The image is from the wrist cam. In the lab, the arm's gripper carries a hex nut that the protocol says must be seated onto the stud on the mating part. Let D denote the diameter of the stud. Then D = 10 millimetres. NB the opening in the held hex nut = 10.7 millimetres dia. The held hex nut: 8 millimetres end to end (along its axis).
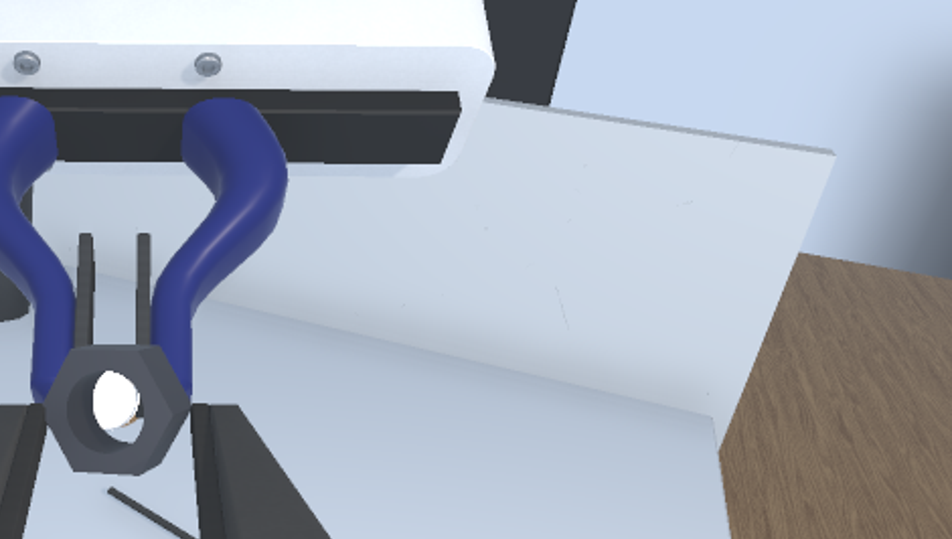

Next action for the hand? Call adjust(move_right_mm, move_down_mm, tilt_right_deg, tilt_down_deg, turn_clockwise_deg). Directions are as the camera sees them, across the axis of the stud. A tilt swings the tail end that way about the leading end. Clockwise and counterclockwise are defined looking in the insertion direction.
adjust(-3.8, -0.4, 20, -6, 0)
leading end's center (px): (129, 403)
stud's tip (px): (104, 398)
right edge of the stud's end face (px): (137, 398)
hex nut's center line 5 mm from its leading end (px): (115, 408)
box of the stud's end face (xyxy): [72, 366, 137, 430]
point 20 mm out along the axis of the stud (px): (97, 402)
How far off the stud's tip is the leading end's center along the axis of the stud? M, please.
Can't tell exactly when looking along the axis: roughly 0.0000 to 0.0160 m. A side view would help.
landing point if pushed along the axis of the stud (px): (130, 400)
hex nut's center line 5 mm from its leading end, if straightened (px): (128, 404)
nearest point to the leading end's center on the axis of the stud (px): (100, 400)
